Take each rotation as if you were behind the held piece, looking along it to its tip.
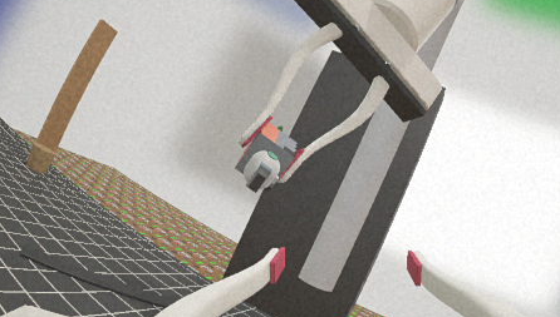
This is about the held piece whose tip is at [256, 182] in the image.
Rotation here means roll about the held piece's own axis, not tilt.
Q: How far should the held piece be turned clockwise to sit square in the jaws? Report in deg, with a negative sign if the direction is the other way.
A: -10
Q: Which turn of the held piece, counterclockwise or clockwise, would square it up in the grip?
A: counterclockwise
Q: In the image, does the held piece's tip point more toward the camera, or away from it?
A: toward
